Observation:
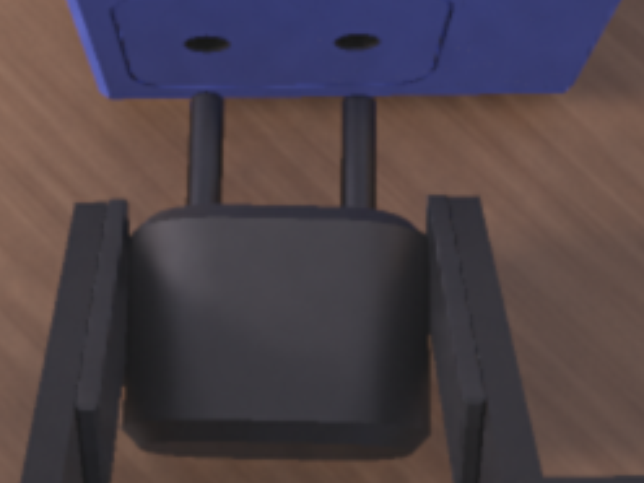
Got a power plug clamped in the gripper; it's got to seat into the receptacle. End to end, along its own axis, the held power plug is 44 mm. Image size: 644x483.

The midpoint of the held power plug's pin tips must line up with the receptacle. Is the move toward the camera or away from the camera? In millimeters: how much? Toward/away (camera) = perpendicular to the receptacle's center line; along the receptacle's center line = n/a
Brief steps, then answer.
Tip at (283, 97), receptacle at (282, 43)
Gap along the axis ≈ 6.9 mm
Pushed straight in, it lands at (282, 46)
Its miss has a component of 2.8 px away from the camera
Scale that way ≈ 2.85 px/mm
Offset = 2.8 / 2.85 = 1.0 mm
Answer: toward, 1.0 mm

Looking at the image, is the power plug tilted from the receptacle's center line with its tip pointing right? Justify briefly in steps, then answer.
Tip at (283, 97)
30 mm back along its center line: (278, 333)
If it were straight, that would be at (287, 333)
The difference has a component of 9.0 px left
At about 8.33 px/mm, that's 9.0 / 8.33 = 1.1 mm
Its tail end leans asin(1.1 / 30) = 2° that way, so its tip points right
Answer: yes

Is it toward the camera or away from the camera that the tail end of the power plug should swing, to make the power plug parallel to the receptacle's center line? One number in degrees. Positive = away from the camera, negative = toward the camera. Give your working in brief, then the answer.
If it were straight, the power plug would be seen about 71° from end-on
It's seen about 71° from end-on
Its tail end leans 71 - 71 = 0°
Answer: 0

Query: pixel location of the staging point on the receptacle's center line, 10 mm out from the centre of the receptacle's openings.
(283, 118)

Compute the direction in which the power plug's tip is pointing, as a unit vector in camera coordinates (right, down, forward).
[0.02, -0.96, 0.29]

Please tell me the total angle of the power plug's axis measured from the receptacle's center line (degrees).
2 deg
